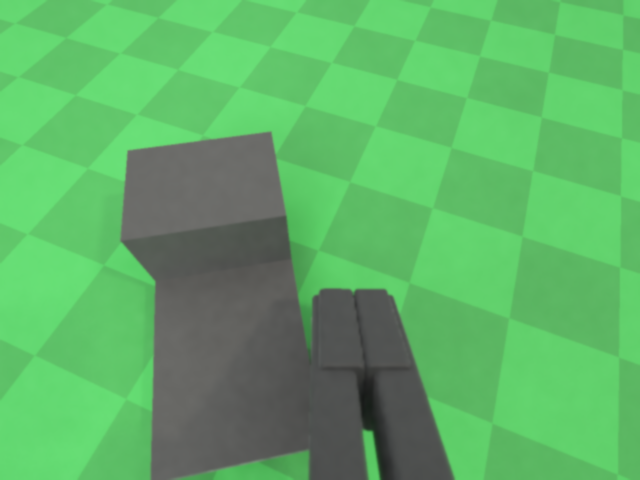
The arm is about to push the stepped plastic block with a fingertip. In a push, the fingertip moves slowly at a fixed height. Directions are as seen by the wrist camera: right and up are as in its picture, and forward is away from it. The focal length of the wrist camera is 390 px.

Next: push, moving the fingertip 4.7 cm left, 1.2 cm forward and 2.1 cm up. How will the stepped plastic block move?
It slides along with almost no turn.

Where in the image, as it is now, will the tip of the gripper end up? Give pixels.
[198, 241]

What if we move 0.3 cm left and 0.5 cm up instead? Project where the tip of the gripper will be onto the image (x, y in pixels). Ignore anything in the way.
[339, 299]

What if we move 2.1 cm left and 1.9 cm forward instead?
[284, 305]
